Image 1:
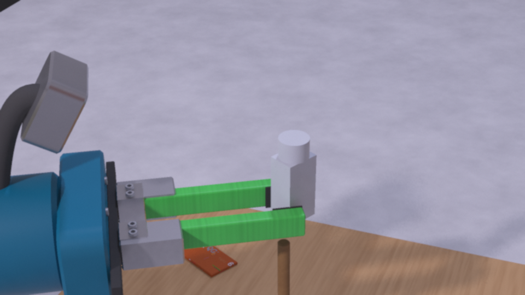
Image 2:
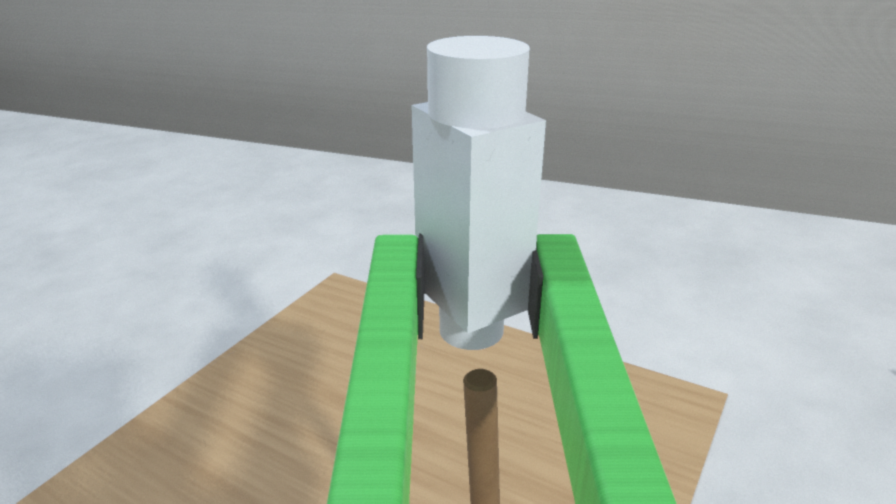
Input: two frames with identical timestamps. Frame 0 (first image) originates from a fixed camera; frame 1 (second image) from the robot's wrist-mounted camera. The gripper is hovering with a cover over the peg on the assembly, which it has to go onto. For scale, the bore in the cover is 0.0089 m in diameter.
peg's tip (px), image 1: (283, 241)
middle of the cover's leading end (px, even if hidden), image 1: (292, 227)
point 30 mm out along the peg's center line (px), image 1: (283, 202)
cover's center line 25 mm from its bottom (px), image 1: (293, 195)
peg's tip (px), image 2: (480, 377)
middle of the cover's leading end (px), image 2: (471, 330)
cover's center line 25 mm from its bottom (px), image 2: (473, 240)
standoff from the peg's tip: 9.4 mm
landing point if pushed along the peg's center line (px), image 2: (472, 361)
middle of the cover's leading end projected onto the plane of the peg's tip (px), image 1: (292, 239)

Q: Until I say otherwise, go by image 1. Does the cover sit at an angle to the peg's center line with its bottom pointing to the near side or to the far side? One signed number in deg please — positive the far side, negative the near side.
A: 3

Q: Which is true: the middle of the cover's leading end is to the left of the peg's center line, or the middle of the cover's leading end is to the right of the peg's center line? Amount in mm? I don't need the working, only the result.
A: right, 5.7 mm

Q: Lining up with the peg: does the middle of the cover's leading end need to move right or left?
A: left

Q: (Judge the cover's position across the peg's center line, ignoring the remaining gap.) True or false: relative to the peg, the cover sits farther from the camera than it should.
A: True

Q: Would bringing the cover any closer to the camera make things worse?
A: No
